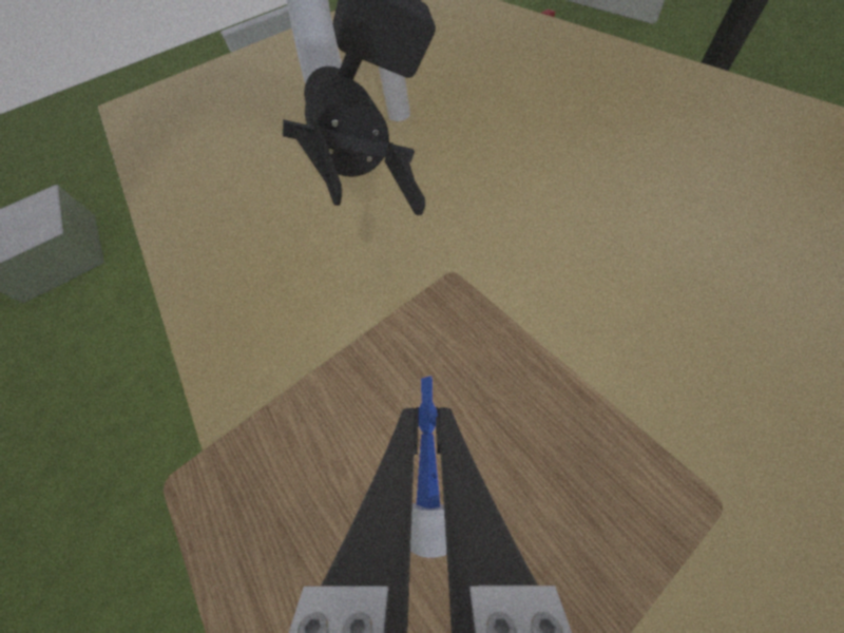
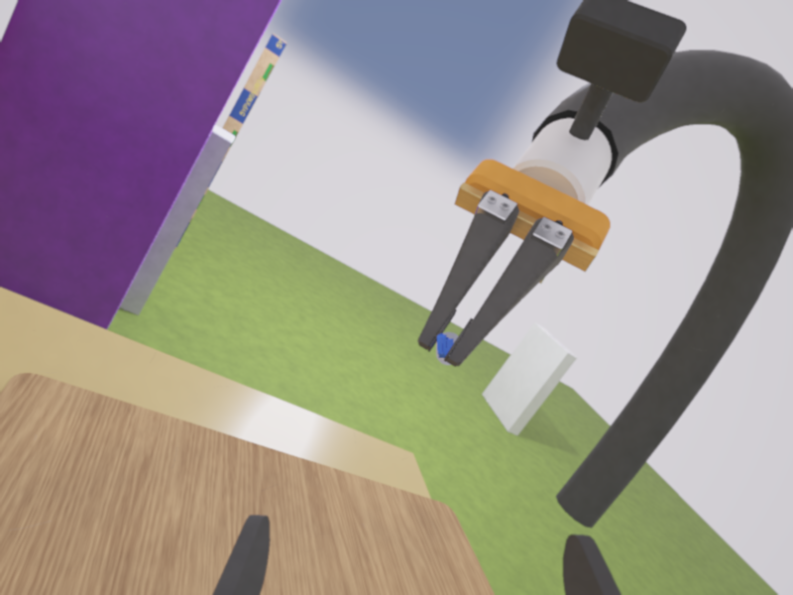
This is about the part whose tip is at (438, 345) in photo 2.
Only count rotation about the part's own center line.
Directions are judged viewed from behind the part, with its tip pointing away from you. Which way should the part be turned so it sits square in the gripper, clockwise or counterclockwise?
counterclockwise
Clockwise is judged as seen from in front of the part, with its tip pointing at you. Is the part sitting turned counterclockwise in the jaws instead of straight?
yes
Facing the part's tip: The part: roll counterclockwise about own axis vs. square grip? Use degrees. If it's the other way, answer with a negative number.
32
